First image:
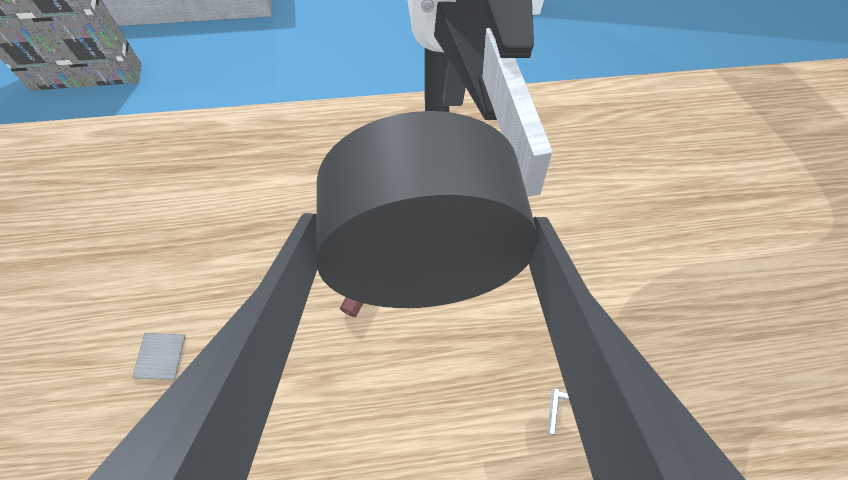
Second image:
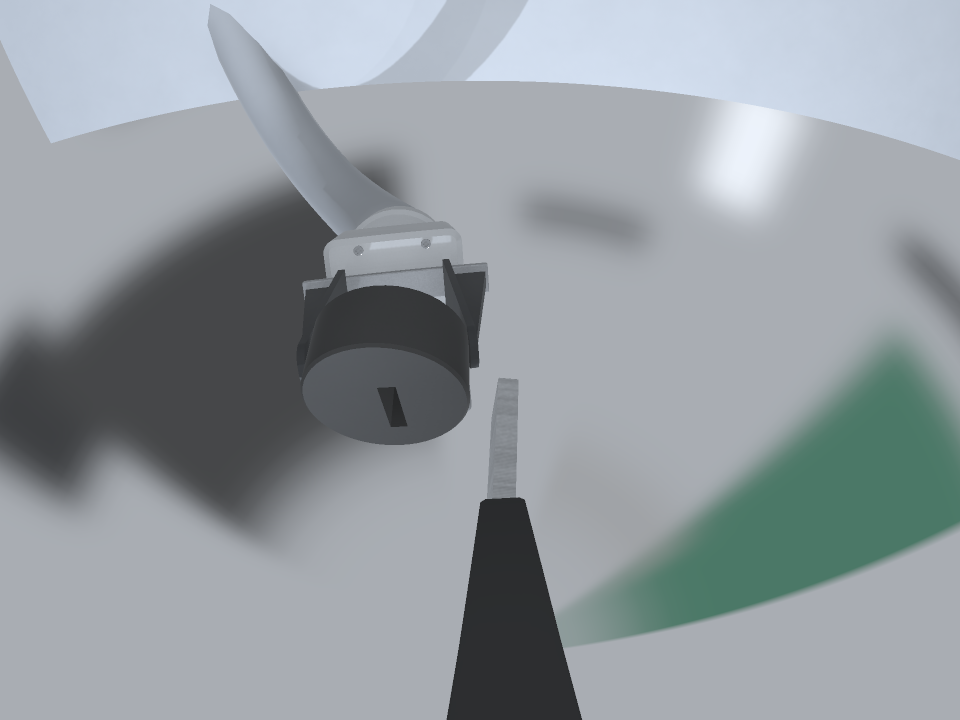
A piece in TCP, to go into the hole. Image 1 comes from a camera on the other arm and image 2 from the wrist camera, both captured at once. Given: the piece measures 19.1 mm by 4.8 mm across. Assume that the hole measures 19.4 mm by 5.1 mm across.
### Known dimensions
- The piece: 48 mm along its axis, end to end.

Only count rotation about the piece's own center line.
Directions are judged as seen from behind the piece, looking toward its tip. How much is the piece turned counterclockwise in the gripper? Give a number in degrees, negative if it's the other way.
-7

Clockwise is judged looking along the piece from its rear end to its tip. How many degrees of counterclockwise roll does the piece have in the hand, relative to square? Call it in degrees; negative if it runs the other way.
-7
